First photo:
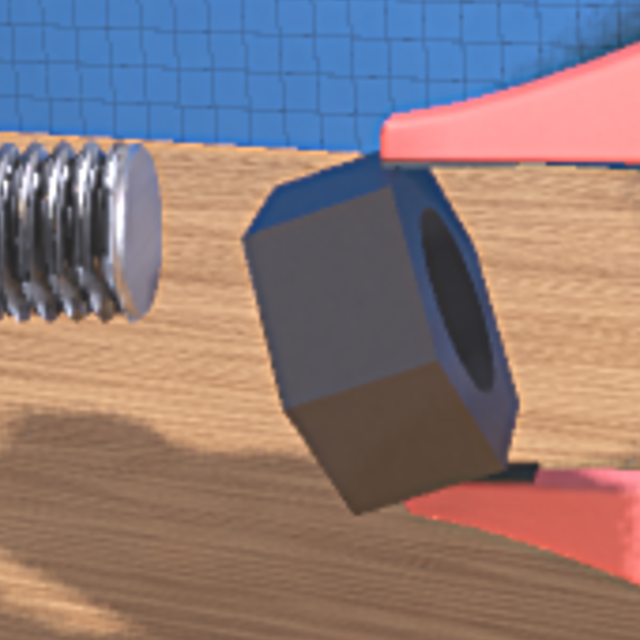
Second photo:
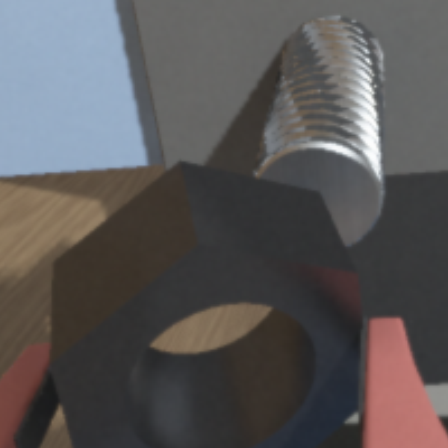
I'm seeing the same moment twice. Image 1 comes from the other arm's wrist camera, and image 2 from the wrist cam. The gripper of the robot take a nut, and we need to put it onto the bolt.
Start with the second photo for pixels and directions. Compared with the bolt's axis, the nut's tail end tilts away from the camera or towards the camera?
Towards

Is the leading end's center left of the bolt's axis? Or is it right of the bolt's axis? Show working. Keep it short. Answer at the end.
Leading end at (203, 285), bolt at (316, 201)
Gap along the axis ≈ 21.6 mm
Pushed straight on, it lands at (227, 198)
Its miss has a component of 88.4 px left
Scale that way ≈ 5.78 px/mm
Offset = 88.4 / 5.78 = 15.3 mm
=> Left

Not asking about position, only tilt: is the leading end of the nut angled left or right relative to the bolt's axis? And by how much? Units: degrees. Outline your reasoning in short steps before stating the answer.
Leading end at (203, 285)
20 mm back along its center line: (223, 381)
If it were straight, that would be at (174, 391)
The difference has a component of 46.7 px right
At about 7.77 px/mm, that's 46.7 / 7.77 = 6.0 mm
Its tail end leans asin(6.0 / 20) = 17° that way, so its leading end points left
=> Left, 17 degrees

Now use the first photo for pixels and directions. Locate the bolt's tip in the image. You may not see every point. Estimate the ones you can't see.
(143, 230)

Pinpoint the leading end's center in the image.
(311, 347)

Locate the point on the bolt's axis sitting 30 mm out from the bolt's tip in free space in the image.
(369, 227)

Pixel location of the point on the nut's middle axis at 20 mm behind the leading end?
(455, 300)

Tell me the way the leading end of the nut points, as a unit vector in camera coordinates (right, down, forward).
[-0.91, 0.35, 0.24]

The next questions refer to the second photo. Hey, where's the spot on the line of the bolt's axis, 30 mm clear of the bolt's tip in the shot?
(301, 327)

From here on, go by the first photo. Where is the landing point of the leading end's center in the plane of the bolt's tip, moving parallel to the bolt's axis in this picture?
(149, 347)

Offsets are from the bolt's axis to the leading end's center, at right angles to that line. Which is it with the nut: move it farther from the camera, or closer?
Move it closer to the camera, 3.1 mm.

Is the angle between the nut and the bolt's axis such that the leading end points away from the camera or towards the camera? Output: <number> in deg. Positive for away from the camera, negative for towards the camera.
6

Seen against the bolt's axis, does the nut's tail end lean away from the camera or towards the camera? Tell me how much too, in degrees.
Towards, 6 degrees
